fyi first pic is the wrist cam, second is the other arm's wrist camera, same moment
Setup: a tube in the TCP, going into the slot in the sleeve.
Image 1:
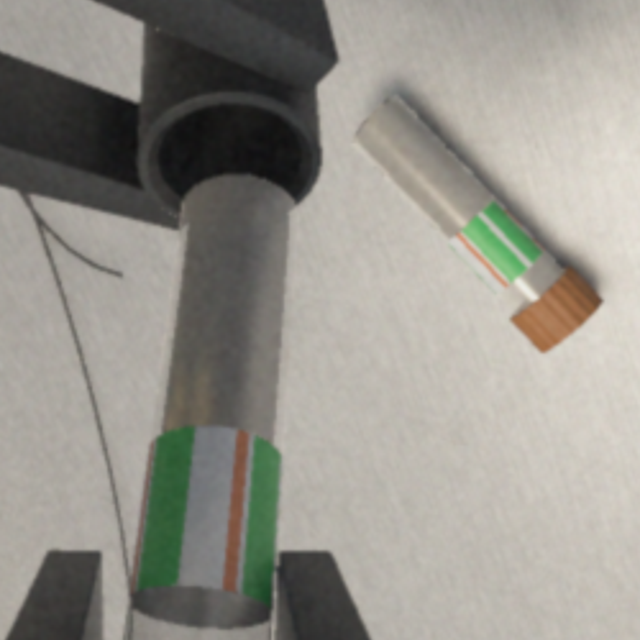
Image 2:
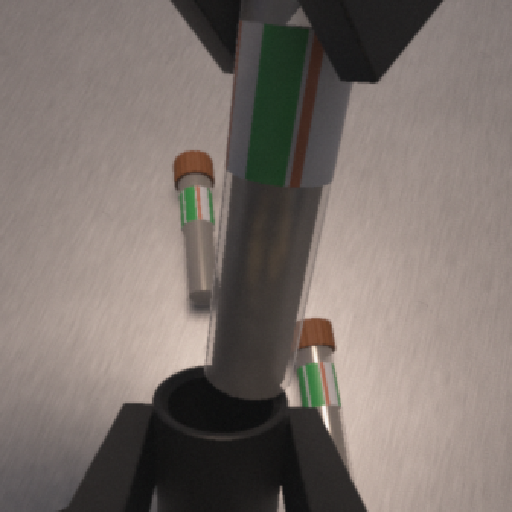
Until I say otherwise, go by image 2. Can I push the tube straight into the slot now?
No. Tilt the tube's back end 4° left and 4° to the far side, pivoting on its tip. Shift the tube 5.7 mm left and 6.5 mm to the near side. Then slide it straight in.
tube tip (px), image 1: [240, 212]
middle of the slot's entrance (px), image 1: [229, 168]
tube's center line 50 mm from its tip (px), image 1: [212, 486]
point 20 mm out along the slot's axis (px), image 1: [231, 268]
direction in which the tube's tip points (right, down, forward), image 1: [0.10, -0.90, 0.43]
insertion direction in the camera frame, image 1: [0.00, -0.89, 0.45]
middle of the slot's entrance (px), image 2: [220, 396]
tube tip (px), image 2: [247, 376]
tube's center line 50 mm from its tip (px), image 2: [282, 145]
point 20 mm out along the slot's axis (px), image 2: [223, 312]
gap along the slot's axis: 1.5 mm
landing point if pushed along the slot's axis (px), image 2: [246, 382]
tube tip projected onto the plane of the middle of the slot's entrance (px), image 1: [240, 205]
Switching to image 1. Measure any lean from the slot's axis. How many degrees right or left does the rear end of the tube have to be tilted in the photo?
6° right.
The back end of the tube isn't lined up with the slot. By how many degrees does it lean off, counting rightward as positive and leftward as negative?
-6°
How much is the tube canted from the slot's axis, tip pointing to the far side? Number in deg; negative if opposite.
-1
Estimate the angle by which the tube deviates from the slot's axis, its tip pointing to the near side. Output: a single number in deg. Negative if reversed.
1
